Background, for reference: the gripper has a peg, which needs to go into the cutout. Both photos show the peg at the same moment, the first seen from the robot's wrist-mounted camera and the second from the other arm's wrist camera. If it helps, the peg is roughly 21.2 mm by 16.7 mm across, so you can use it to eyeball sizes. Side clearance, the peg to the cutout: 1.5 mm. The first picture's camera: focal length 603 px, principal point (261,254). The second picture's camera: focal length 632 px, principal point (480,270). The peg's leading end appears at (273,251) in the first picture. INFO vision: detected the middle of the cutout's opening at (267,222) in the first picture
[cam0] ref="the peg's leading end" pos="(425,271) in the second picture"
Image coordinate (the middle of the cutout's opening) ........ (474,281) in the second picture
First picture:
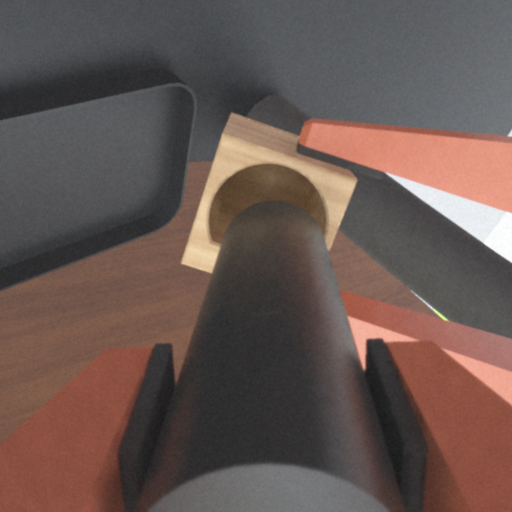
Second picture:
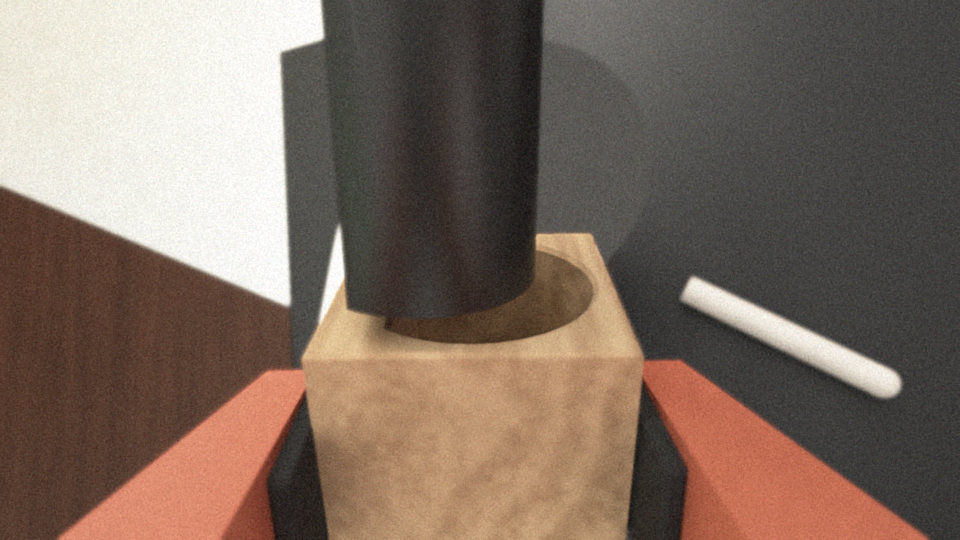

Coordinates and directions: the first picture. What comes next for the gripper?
Move the peg 5 mm to the near side. Then push it straight in.
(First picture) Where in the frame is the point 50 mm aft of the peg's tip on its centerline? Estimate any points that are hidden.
(272,366)
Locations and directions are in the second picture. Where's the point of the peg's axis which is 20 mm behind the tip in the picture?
(418,54)
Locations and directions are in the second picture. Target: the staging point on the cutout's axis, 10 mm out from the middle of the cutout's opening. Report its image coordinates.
(472,188)
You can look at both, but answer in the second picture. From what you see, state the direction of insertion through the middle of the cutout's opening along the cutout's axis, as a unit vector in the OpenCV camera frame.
[0.02, 0.91, 0.40]
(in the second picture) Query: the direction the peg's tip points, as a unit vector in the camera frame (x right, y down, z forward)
[0.00, 0.93, 0.37]
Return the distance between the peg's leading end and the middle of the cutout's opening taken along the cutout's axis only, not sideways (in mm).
3 mm
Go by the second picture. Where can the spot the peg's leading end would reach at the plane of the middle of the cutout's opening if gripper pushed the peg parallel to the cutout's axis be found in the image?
(427,295)
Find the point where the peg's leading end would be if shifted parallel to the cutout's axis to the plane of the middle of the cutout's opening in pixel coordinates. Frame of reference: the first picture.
(273,247)
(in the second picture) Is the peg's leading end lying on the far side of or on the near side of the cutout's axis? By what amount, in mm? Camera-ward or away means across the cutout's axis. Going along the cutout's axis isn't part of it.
near side, 3 mm
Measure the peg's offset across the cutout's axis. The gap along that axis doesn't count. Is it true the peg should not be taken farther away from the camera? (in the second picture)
No
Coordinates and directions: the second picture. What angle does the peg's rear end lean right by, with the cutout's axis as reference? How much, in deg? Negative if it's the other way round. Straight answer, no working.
1.1
